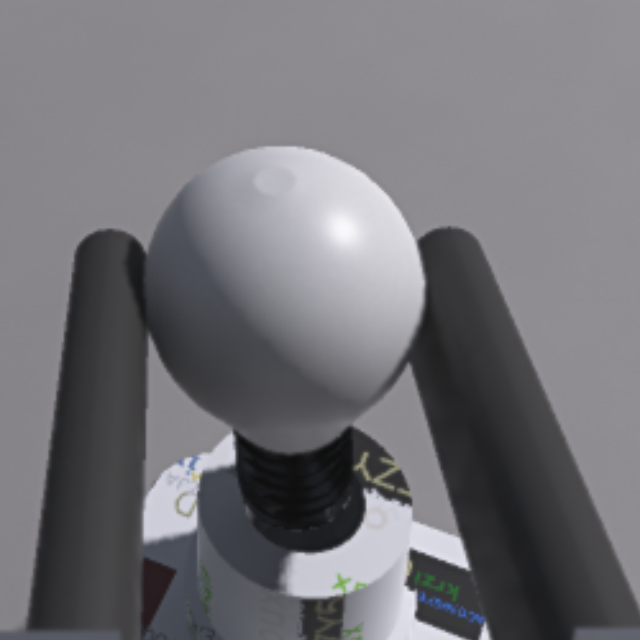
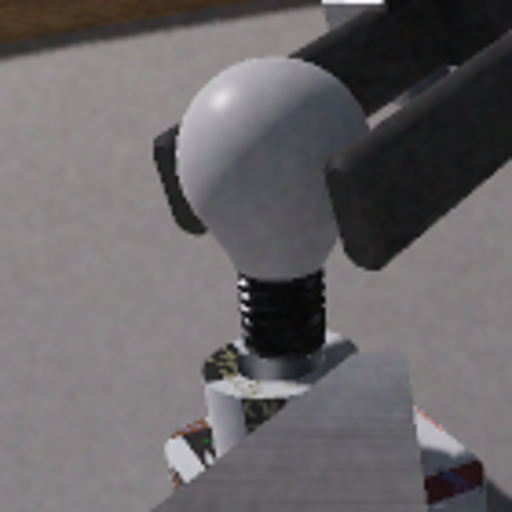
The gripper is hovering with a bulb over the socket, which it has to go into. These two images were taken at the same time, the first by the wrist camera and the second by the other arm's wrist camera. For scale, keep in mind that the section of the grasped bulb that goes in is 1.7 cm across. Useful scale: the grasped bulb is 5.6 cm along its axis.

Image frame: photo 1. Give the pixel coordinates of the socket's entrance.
[304, 498]

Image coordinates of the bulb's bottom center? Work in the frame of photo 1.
[295, 481]

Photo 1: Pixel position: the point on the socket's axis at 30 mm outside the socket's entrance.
[313, 350]

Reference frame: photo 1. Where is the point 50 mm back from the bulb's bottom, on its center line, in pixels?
[277, 219]

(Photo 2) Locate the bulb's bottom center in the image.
[284, 342]

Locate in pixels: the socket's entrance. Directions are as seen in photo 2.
[280, 361]

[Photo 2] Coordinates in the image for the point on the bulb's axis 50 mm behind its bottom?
[271, 93]

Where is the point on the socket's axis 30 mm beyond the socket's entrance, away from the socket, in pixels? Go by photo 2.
[260, 218]

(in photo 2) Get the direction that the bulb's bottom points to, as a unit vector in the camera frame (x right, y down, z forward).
[0.02, 0.91, 0.41]

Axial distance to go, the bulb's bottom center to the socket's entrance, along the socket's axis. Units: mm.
4.3 mm

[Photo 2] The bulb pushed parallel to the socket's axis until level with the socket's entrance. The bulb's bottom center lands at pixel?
[287, 361]

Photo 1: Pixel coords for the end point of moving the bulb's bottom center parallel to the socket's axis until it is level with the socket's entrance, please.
[294, 501]

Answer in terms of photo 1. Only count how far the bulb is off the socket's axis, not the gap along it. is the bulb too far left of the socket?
yes

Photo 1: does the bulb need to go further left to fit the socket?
no

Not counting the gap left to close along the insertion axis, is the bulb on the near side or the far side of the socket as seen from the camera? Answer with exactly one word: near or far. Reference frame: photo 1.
near

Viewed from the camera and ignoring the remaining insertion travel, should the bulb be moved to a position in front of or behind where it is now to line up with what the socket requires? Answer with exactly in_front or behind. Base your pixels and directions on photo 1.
behind

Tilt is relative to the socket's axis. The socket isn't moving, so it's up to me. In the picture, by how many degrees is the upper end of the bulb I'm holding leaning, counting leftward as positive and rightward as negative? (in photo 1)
5°

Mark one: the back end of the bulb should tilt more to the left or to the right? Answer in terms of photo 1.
right

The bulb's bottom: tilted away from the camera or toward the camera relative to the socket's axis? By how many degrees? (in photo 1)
away, 2°

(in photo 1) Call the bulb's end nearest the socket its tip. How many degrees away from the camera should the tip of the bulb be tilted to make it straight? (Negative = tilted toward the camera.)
-2°

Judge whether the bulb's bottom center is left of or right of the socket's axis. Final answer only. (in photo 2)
right

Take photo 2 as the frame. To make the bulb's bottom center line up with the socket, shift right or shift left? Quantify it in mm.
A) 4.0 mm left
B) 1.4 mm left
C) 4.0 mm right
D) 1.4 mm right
B

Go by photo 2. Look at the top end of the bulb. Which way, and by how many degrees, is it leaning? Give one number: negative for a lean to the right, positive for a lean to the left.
-4°
